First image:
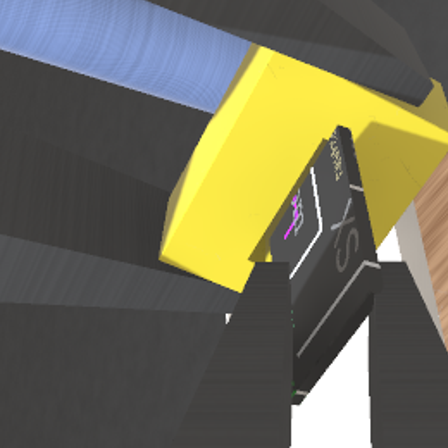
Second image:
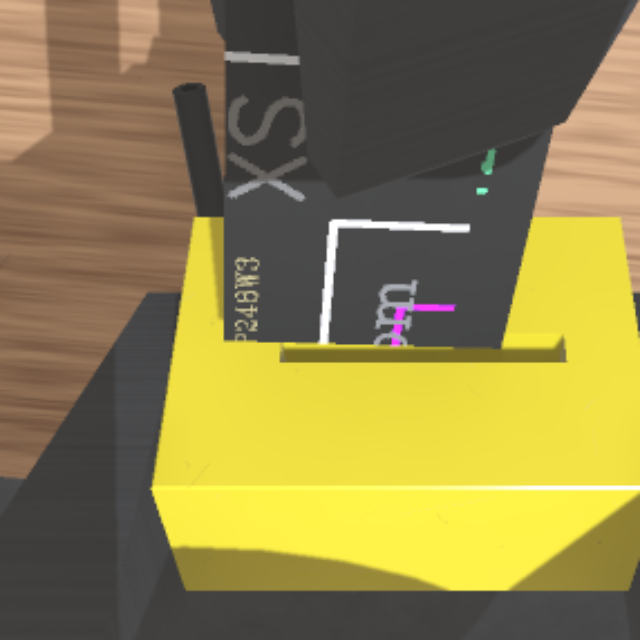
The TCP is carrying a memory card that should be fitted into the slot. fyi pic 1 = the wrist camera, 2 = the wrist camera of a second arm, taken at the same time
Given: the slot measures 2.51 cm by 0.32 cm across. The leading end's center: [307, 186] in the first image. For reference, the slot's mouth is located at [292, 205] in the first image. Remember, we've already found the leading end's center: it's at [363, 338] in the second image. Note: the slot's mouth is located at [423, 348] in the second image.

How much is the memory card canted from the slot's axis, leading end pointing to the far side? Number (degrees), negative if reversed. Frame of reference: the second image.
-8
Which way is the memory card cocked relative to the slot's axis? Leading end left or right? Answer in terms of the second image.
left
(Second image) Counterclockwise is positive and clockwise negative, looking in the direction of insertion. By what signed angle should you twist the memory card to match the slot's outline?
-4°
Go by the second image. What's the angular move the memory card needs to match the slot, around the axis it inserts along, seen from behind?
4 degrees clockwise
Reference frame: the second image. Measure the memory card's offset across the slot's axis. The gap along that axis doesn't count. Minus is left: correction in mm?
5.2 mm
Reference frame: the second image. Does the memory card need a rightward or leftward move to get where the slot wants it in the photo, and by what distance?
Rightward, 5.2 mm
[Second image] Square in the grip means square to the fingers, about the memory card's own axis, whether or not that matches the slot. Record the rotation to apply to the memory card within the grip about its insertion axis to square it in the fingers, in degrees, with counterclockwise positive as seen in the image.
+27°
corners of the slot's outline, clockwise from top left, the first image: [323, 137], [342, 147], [264, 267], [247, 259]
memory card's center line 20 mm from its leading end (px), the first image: [322, 283]
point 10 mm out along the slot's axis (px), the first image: [293, 243]
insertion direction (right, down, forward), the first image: [-0.04, -0.62, 0.78]
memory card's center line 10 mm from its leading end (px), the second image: [374, 249]
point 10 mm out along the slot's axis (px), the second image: [424, 272]
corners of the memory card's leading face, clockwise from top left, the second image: [224, 325], [497, 333], [500, 350], [223, 342]
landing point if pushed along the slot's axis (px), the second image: [364, 350]
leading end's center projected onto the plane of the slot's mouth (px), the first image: [307, 180]
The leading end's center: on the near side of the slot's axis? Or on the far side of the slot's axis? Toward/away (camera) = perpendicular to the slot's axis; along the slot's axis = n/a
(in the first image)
near side
